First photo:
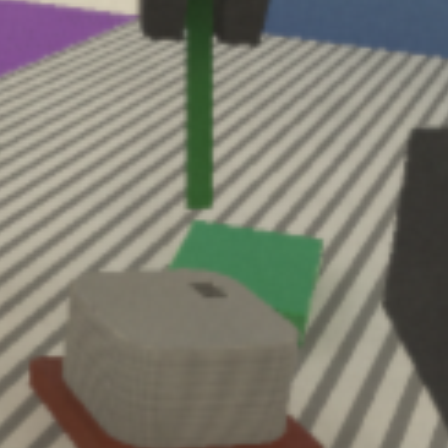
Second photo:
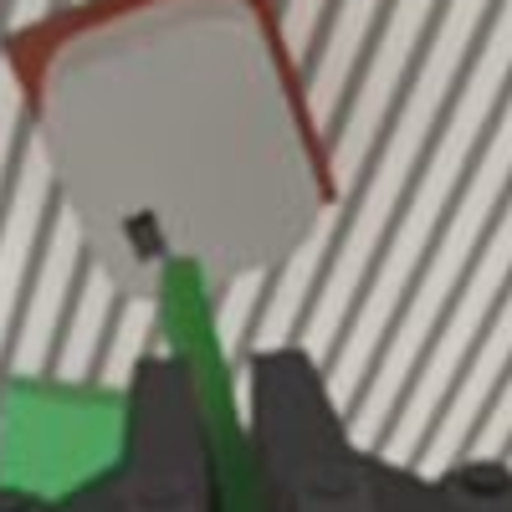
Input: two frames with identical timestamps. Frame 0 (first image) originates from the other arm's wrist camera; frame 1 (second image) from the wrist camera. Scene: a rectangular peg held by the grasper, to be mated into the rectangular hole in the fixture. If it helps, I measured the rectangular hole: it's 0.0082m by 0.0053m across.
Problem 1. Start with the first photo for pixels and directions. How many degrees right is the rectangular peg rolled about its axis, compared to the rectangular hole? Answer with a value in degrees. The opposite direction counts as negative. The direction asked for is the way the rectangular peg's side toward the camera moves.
-27

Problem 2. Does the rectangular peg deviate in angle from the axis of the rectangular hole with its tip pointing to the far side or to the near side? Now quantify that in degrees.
9 degrees to the near side

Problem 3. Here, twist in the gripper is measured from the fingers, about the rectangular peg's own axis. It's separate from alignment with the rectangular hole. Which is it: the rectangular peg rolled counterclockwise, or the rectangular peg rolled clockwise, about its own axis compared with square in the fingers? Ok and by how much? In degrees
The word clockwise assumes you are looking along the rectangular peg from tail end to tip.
9 degrees clockwise

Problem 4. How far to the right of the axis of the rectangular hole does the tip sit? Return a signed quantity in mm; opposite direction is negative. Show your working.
Tip at [198, 207], rectangular hole at [208, 289]
Gap along the axis ≈ 17.2 mm
Pushed straight in, it lands at [188, 289]
Its miss has a component of 19.8 px left
Scale that way ≈ 5.12 px/mm
Offset = 19.8 / 5.12 = 3.9 mm
So: -3.9

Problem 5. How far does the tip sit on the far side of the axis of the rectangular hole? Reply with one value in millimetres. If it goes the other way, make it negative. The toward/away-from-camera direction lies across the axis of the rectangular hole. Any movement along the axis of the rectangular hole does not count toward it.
-1.7

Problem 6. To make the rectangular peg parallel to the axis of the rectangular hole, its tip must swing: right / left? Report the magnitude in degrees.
7 degrees left

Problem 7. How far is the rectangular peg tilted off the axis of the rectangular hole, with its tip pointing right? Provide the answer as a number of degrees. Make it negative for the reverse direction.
+7

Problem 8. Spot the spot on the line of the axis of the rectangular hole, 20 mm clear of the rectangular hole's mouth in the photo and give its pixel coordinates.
[220, 193]

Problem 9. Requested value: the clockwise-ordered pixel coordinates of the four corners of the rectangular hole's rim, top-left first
[187, 282], [211, 281], [229, 296], [205, 297]

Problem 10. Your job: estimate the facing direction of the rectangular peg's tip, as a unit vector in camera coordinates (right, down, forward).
[0.02, 0.99, 0.13]

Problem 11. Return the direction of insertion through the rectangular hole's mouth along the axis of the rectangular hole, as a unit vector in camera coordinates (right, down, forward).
[-0.06, 0.95, 0.31]

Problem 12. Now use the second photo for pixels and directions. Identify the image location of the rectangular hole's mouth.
[145, 236]

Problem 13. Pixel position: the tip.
[176, 278]

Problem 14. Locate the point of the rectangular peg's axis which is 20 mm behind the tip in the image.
[198, 366]

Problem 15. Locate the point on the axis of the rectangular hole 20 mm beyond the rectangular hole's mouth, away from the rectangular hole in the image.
[149, 295]

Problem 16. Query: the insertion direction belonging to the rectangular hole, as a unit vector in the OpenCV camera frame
[-0.03, -0.54, 0.84]

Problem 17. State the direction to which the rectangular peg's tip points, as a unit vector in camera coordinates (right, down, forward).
[-0.13, -0.67, 0.73]

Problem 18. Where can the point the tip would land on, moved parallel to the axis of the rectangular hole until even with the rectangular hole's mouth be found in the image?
[171, 228]
